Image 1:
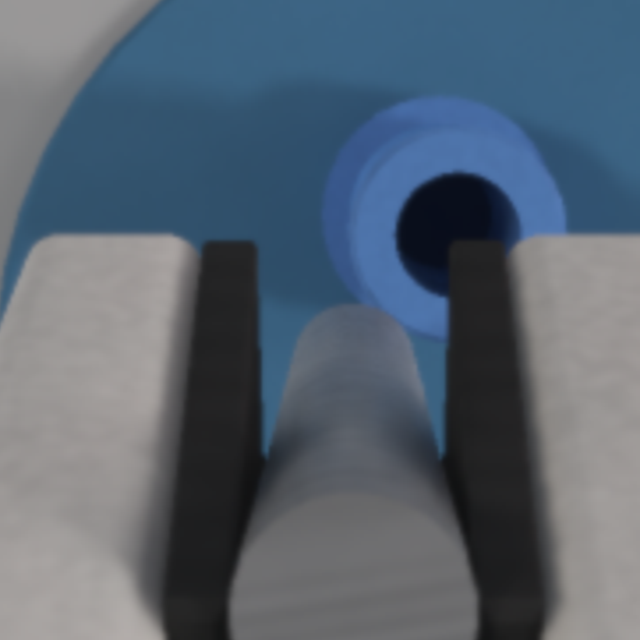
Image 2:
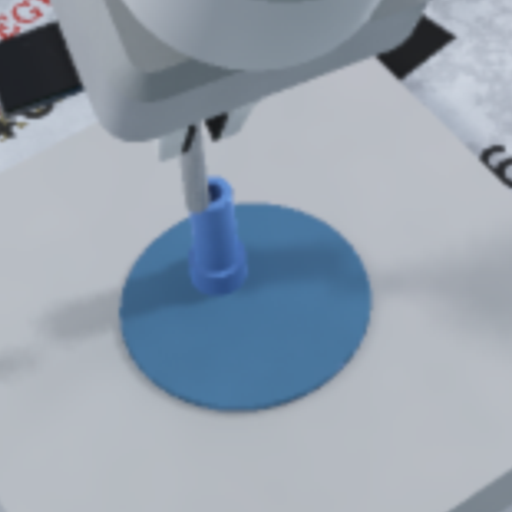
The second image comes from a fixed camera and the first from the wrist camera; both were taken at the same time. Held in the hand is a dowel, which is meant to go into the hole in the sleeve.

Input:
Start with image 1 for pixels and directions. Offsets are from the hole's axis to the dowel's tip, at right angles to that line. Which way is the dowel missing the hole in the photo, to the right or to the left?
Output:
It's missing it to the left.

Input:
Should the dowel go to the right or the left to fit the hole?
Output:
It should go to the right.

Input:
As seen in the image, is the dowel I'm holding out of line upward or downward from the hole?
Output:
downward

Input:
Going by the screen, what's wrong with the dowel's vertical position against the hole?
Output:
It's low
